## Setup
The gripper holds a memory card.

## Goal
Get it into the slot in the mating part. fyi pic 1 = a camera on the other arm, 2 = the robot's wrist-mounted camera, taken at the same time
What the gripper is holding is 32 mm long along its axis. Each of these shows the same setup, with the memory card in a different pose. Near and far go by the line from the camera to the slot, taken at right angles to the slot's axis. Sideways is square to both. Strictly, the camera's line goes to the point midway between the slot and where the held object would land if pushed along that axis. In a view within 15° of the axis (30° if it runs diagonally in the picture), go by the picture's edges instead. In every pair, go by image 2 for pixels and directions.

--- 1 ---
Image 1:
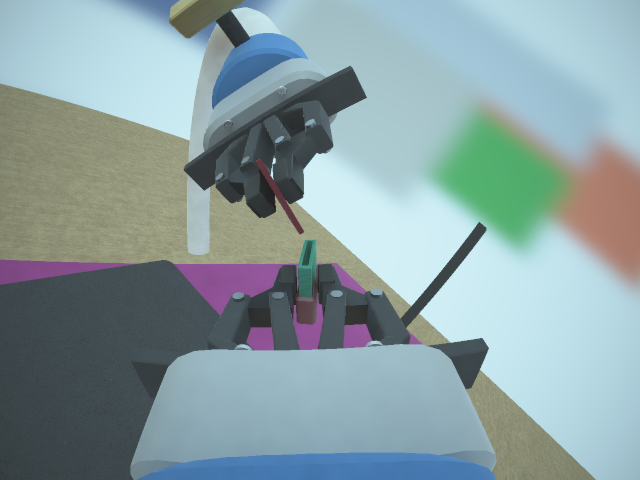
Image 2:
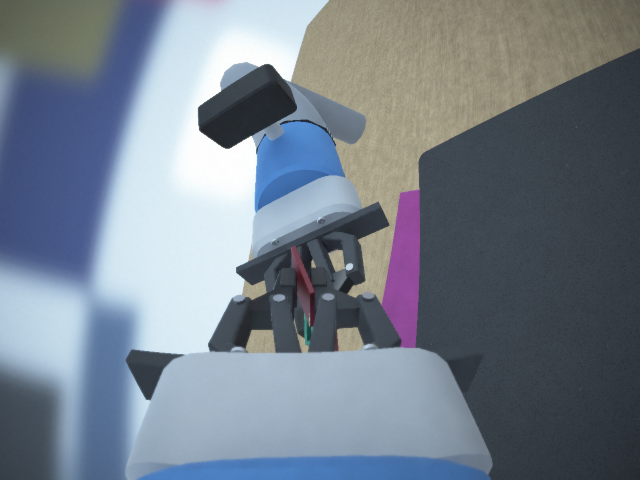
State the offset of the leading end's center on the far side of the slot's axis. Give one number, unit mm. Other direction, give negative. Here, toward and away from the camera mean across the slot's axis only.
-1.8
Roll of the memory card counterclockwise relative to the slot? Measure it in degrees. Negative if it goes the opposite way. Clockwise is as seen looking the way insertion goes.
18

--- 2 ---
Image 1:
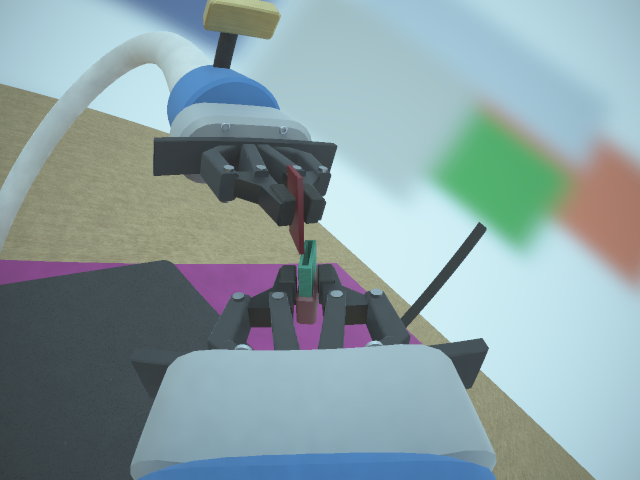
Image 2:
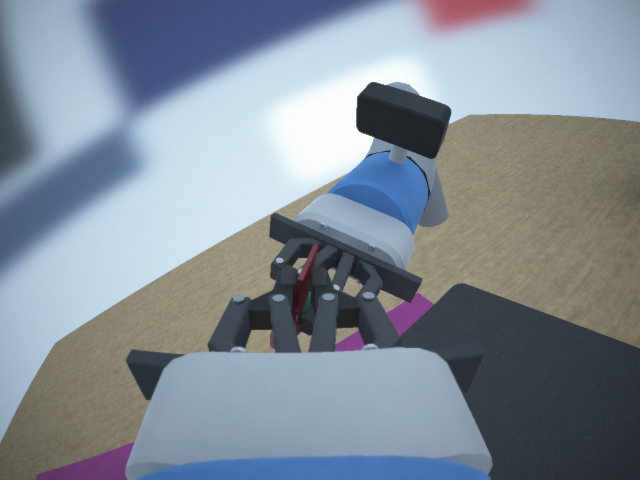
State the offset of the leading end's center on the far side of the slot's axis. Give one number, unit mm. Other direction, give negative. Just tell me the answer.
-6.3
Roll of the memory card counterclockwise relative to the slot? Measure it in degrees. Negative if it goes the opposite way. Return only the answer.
18
